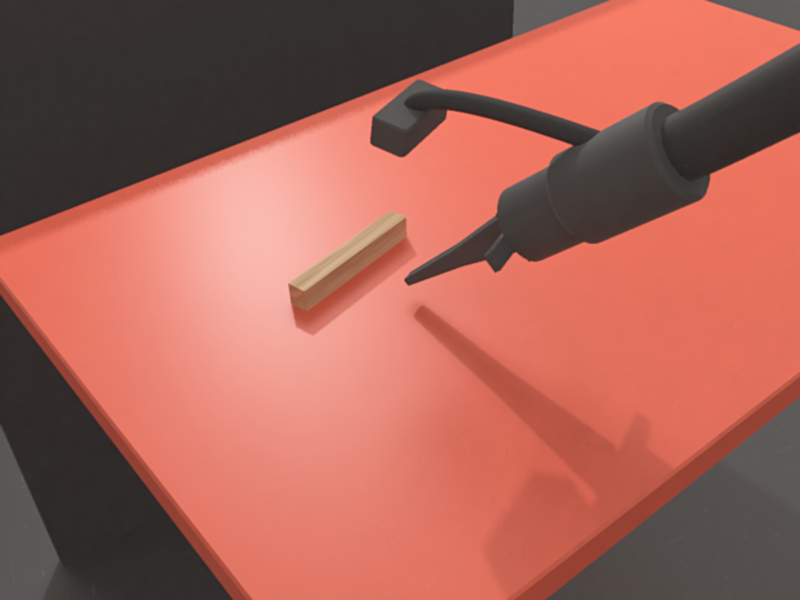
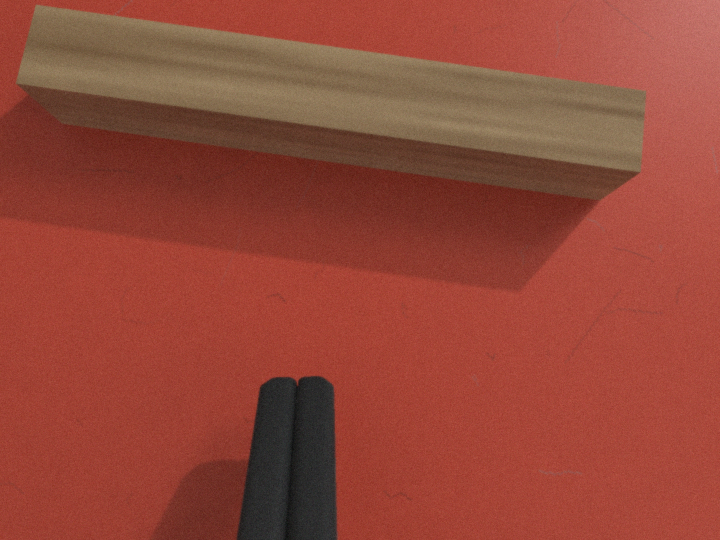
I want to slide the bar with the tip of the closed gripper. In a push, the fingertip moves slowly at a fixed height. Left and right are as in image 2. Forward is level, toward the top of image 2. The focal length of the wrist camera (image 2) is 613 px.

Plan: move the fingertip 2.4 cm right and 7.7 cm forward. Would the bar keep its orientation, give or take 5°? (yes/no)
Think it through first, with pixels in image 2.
The push goes from [297, 386] to [416, 19].
In image 2, it goes mostly up.
The center of mass is at [334, 108]. Projected to the push's height, it's at [334, 98].
The push's line passes right of the center of mass.
Pushing up, right of the center of mass, turns it counterclockwise.
Answer: no

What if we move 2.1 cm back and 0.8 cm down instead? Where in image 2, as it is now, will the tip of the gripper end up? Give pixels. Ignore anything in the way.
[299, 491]

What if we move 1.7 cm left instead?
[210, 386]

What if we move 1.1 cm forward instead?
[298, 331]
